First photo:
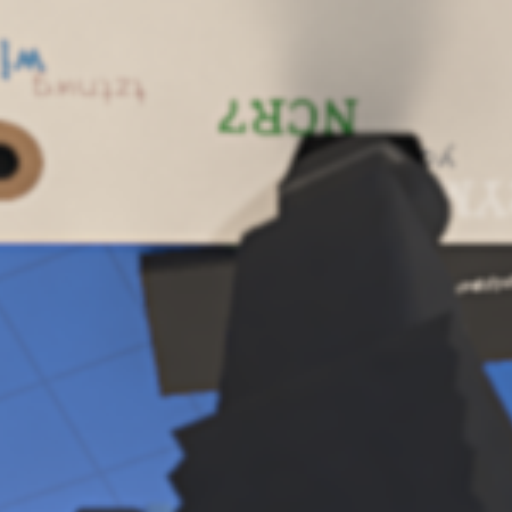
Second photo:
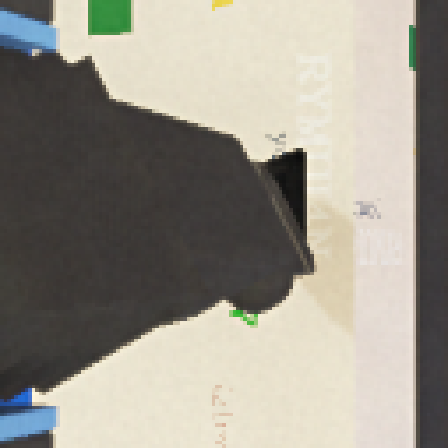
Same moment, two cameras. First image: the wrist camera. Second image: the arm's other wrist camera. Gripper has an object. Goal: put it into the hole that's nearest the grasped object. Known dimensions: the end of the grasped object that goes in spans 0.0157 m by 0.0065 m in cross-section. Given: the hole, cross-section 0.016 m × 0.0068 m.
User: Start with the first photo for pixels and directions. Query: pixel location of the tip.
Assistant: [340, 162]
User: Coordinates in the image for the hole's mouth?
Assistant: [359, 161]
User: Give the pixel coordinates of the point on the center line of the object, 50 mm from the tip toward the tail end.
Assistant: [362, 459]
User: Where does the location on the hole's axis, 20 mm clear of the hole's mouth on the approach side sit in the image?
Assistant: [374, 260]
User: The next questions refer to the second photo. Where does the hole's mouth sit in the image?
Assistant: [281, 211]
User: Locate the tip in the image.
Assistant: [280, 227]
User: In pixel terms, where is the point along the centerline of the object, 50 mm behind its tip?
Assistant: [65, 226]
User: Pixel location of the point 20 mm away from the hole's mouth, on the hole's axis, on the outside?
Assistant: [212, 204]
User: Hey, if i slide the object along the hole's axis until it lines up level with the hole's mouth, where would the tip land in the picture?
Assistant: [281, 227]
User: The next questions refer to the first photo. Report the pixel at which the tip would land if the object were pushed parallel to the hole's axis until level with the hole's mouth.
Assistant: [339, 161]
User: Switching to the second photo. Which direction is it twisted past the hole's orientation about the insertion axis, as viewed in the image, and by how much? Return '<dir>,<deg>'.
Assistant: counterclockwise,28.4
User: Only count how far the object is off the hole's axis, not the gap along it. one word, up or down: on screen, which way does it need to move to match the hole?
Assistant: up
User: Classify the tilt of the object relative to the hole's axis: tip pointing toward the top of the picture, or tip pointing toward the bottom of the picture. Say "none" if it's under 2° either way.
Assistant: none
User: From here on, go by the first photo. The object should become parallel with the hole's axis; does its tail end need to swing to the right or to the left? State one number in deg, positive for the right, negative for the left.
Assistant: 1.3
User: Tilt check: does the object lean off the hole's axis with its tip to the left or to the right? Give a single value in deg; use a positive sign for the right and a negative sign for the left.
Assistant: 1.3
